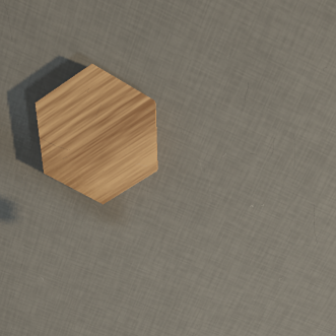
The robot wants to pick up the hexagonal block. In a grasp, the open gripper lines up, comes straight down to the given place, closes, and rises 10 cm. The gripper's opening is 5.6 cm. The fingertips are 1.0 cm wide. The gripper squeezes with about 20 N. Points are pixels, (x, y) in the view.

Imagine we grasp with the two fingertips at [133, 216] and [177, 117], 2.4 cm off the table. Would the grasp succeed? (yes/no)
no
